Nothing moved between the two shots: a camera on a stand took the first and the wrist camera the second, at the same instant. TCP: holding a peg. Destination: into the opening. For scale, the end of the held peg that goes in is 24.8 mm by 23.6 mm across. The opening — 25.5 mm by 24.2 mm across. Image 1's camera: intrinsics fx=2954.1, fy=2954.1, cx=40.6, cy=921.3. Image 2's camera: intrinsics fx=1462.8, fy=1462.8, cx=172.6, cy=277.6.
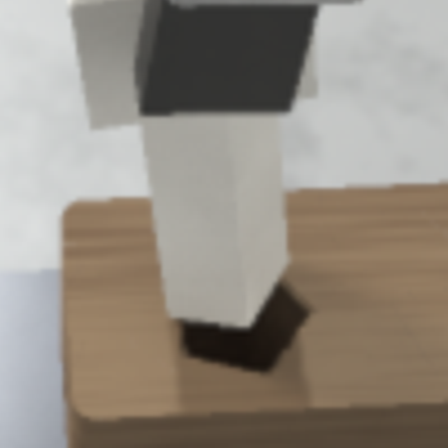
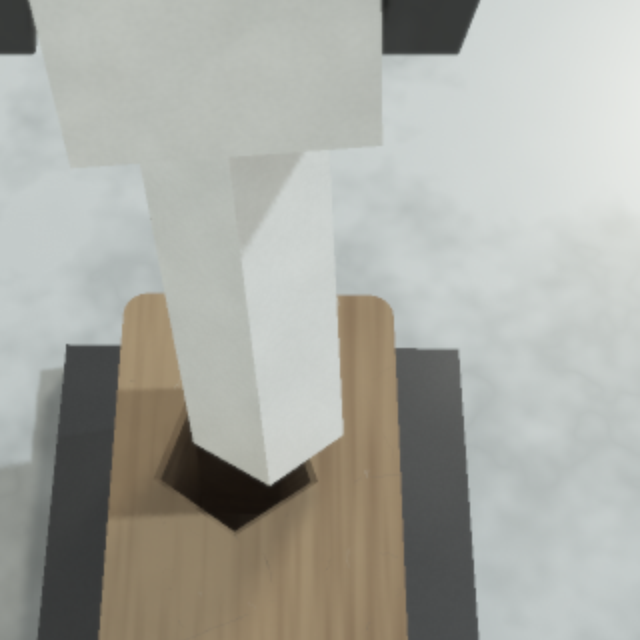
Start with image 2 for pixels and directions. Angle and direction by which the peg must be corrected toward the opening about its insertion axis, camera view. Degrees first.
2° clockwise
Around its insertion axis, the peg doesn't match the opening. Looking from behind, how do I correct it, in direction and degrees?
Clockwise by 2°
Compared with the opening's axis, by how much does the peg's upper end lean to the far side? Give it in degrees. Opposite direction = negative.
6
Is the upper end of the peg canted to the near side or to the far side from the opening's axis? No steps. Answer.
Far side
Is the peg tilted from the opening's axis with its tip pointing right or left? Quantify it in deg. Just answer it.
Right, 4 deg
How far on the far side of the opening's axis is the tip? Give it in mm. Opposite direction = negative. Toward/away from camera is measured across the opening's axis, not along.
4
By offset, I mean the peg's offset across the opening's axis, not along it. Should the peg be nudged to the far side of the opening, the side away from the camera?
No
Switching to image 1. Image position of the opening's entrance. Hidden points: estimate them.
(239, 315)
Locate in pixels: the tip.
(219, 273)
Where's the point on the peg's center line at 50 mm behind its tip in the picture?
(203, 127)
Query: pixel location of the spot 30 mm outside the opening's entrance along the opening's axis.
(249, 222)
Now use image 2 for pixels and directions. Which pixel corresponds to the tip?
(267, 420)
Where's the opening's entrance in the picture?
(235, 456)
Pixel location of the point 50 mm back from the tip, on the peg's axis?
(244, 223)
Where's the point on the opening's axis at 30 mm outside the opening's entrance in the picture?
(232, 369)
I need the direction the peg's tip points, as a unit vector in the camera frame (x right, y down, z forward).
[0.12, 0.63, 0.77]
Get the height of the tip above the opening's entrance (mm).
6 mm
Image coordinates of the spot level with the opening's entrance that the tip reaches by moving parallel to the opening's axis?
(267, 436)
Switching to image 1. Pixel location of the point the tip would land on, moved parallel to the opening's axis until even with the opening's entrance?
(217, 292)
